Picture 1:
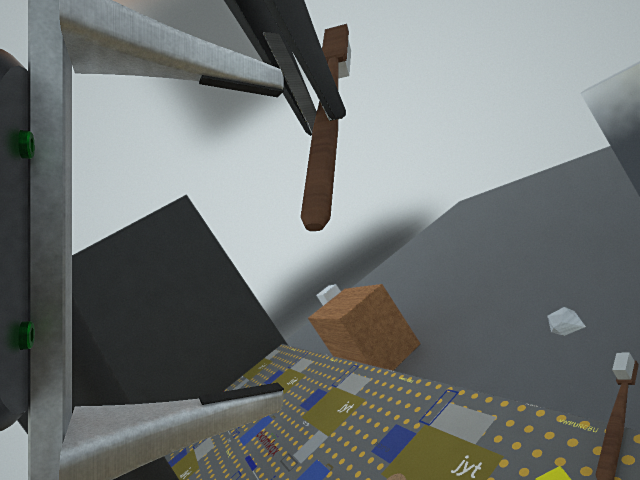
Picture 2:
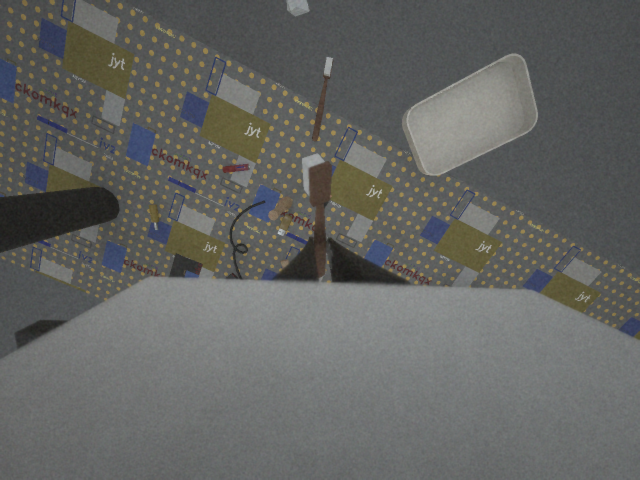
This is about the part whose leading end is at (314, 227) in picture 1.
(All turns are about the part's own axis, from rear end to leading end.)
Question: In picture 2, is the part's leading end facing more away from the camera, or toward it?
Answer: Away

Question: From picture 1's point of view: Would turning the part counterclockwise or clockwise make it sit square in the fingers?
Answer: Counterclockwise

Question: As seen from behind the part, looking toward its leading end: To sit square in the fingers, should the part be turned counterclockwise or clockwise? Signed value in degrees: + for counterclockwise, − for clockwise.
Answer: -29

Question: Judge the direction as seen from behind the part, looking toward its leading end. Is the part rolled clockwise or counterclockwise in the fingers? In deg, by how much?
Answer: Counterclockwise, 29°

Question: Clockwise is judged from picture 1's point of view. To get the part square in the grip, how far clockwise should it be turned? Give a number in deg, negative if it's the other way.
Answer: -29
